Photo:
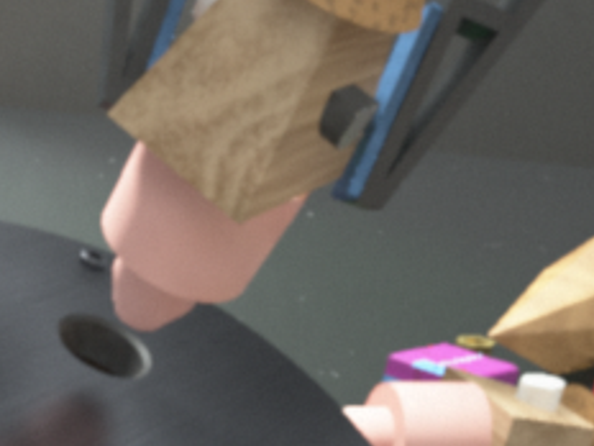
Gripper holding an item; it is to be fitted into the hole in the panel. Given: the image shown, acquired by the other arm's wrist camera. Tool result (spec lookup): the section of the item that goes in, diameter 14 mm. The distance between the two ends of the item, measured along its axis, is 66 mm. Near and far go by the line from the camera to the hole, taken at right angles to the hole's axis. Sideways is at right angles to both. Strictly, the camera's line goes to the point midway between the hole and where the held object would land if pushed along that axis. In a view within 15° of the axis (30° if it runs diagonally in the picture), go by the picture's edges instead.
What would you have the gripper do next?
Swing the item's back end 7 degrees away from the viewer, pivoting on its leading end. Move the item 2.4 mm to the left and 3.6 mm away from the viewer. Then guide it straight in.
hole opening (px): (104, 345)
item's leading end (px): (137, 313)
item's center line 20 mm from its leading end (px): (200, 205)
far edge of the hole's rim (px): (114, 325)
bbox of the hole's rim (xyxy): [61, 316, 146, 375]
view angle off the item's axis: 57 degrees
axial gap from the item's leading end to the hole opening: 9.5 mm
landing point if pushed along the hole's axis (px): (111, 360)
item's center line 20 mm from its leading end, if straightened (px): (200, 197)
